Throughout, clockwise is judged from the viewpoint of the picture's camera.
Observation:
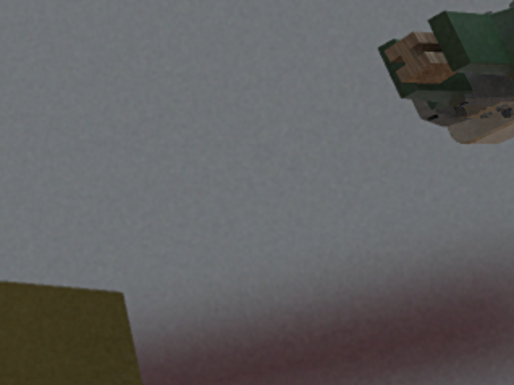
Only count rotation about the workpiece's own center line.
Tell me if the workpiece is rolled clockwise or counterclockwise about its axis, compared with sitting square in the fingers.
counterclockwise
